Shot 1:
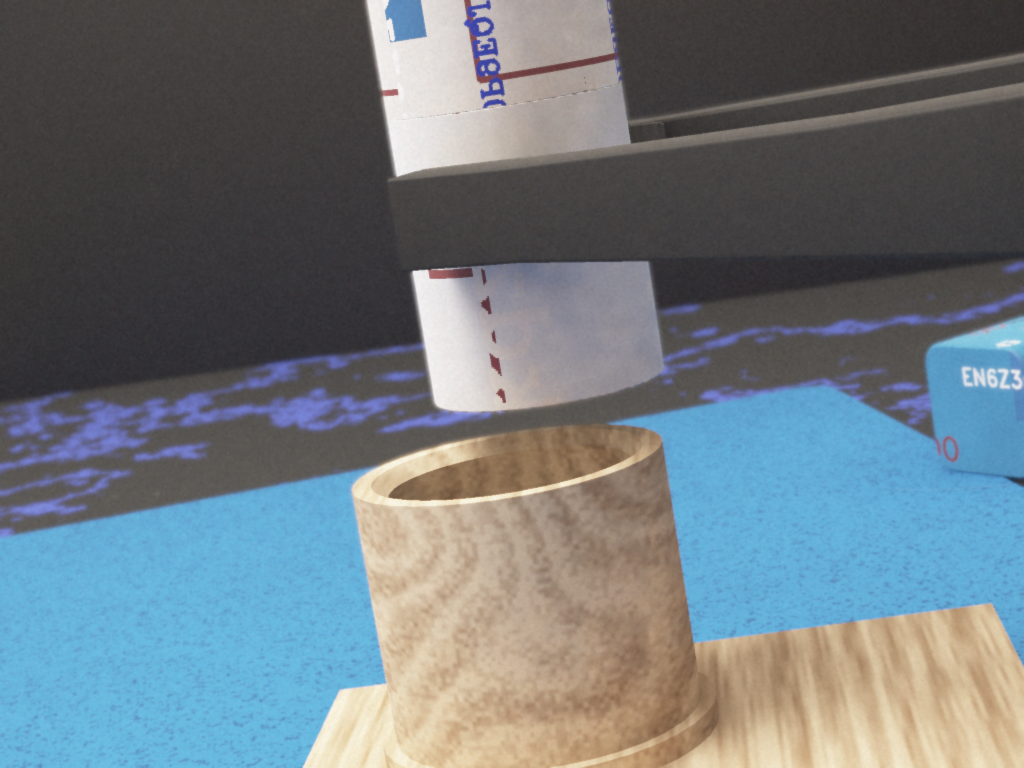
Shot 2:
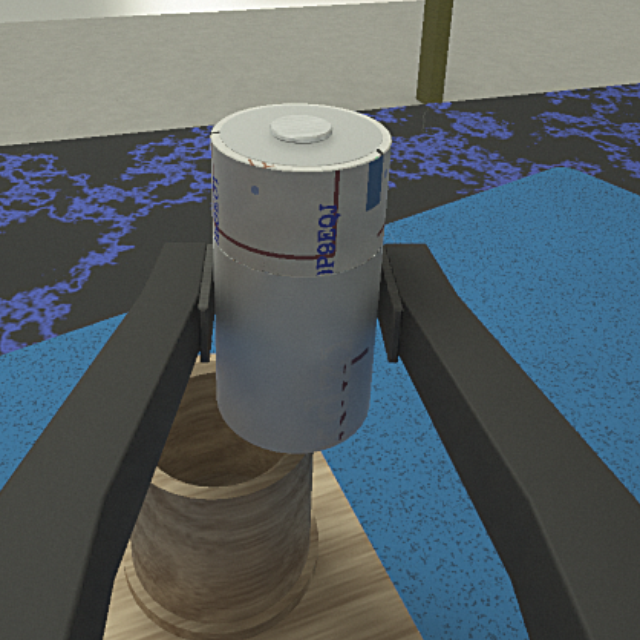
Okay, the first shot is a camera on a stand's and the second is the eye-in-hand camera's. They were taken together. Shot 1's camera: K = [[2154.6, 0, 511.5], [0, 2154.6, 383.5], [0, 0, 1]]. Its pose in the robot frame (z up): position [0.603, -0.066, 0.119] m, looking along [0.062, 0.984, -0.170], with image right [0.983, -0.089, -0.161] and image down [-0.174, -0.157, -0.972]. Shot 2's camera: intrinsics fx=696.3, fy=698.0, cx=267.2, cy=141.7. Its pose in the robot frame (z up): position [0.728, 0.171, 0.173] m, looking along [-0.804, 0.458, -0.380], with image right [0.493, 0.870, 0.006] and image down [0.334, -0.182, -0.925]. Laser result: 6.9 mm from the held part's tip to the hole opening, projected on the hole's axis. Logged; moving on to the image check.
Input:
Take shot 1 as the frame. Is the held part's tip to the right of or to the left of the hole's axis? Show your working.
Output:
Lower end at (549, 386), hole at (506, 462)
Gap along the axis ≈ 6.9 mm
Pushed straight in, it lands at (557, 433)
Its miss has a component of 54.8 px to the right
Scale that way ≈ 7.17 px/mm
Offset = 54.8 / 7.17 = 7.6 mm
Answer: Right
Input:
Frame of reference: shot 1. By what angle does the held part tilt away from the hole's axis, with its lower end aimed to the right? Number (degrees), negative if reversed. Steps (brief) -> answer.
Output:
Lower end at (549, 386)
50 mm back along its center line: (493, 34)
If it were straight, that would be at (492, 34)
The difference has a component of 1.2 px to the right
At about 7.23 px/mm, that's 1.2 / 7.23 = 0.2 mm
Its back end leans asin(0.2 / 50) = 0° that way
Answer: 0
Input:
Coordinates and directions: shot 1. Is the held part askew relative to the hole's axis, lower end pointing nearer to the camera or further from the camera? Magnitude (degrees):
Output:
0°
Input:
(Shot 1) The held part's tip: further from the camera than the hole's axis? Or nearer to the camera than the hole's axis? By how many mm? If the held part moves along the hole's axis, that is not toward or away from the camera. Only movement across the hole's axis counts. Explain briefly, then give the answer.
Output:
Shot 1: lower end at (549, 386), hole at (506, 462)
Shot 2: lower end at (293, 394), hole at (218, 416)
Let g be the gap along the axis, d the offset away from shot 1's camera, and s the offset to the right in shot 1
s ≈ 7.6 mm
In shot 1 it looks 9.7 mm out along the axis: 0.98 g + 0.2 d = 9.7
In shot 2 it looks 16.2 mm across the axis (right is positive): 0.93 d + 0.35 s = 16.2
Solving: g = 6.9 mm, d = 14.6 mm
Answer: Further, 14.6 mm
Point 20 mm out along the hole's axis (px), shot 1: (482, 319)
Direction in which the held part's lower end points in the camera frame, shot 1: [0.16, 0.97, 0.17]
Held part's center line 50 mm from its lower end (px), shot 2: (299, 186)
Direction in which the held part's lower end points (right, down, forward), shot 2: [-0.01, 0.92, 0.38]
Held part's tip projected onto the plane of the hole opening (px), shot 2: (292, 419)
